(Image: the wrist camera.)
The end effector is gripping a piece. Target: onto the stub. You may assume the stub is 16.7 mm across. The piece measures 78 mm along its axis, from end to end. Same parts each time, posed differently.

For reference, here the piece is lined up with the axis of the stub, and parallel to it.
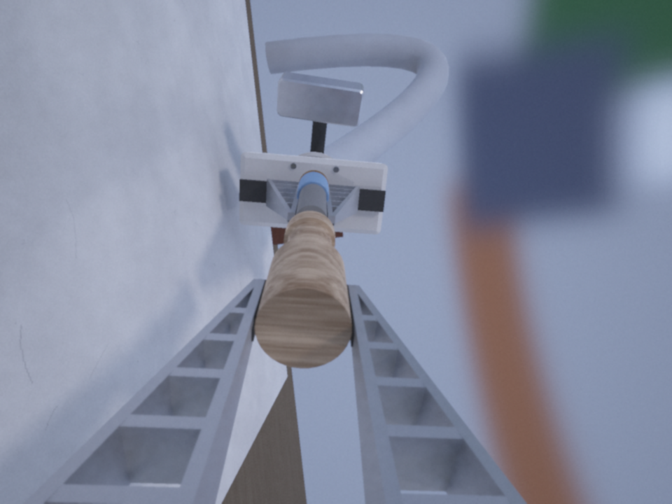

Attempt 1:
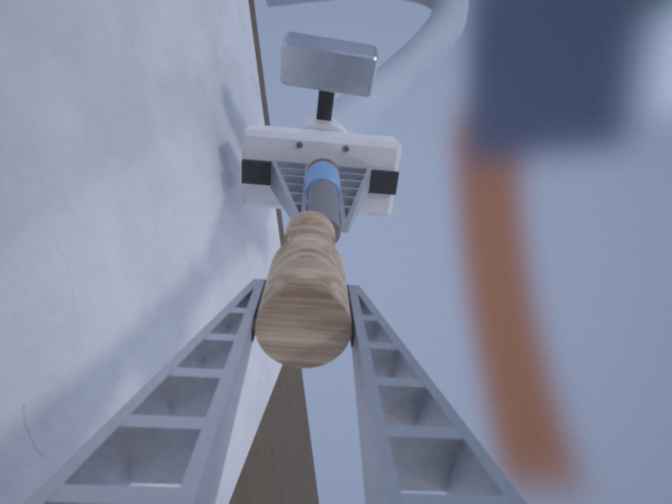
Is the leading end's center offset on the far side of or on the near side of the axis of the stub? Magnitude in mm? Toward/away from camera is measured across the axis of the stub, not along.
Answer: Near side, 1 mm
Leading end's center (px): [310, 234]
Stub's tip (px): [323, 233]
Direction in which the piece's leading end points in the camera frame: [-0.03, -0.41, 0.91]
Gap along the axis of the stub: 2 mm

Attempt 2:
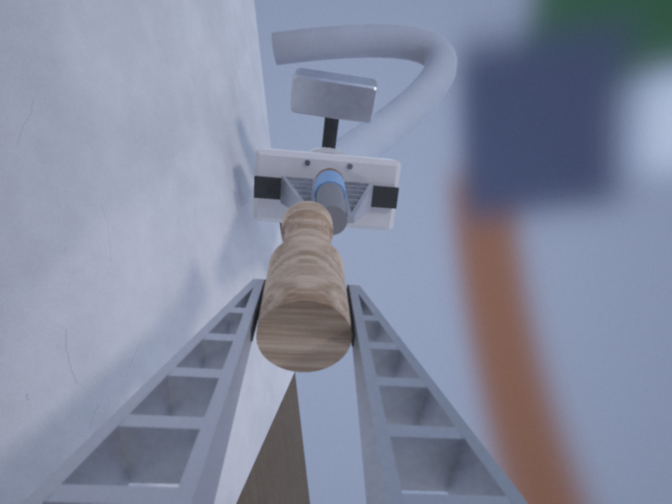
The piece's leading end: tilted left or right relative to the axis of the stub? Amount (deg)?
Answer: Left, 1 degree
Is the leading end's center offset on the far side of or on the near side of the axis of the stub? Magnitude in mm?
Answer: Near side, 7 mm
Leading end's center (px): [307, 223]
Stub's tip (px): [331, 220]
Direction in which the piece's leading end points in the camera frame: [-0.05, -0.51, 0.86]
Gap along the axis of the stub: 22 mm
